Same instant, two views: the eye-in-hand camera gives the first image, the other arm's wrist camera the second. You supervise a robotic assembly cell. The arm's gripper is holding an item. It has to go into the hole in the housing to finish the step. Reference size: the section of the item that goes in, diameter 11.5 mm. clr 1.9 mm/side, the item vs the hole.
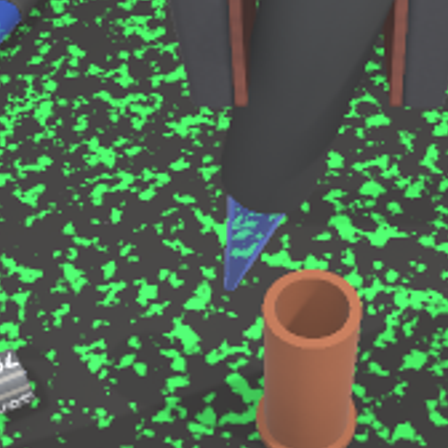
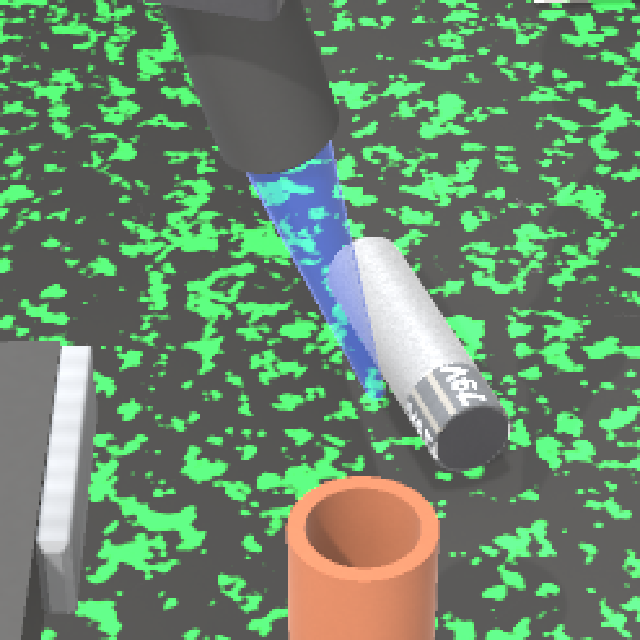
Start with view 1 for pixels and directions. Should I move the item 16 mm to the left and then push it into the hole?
No. That move goes the wrong way. Swing the item's top 9° to the left and 14° away from the viewer, pivoting on its tip. Shift the item 16 mm to the right. Then guide it straight in.
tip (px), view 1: [230, 285]
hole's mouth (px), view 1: [312, 307]
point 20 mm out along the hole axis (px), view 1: [315, 247]
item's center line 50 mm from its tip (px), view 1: [271, 161]
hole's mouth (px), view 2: [363, 527]
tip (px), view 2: [376, 393]
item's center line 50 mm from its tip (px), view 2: [271, 110]
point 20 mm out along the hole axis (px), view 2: [364, 410]
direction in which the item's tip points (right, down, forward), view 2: [0.27, 0.64, 0.72]
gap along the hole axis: 9 mm
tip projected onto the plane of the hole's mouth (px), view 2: [375, 445]
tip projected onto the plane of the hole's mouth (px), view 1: [231, 311]
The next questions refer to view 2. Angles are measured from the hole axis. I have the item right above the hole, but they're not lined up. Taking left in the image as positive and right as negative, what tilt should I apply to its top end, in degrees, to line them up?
-15°
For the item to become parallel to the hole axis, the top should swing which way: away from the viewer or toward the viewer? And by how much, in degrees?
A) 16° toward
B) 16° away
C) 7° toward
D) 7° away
D
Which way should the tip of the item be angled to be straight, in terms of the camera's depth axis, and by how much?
Toward the camera, 7°
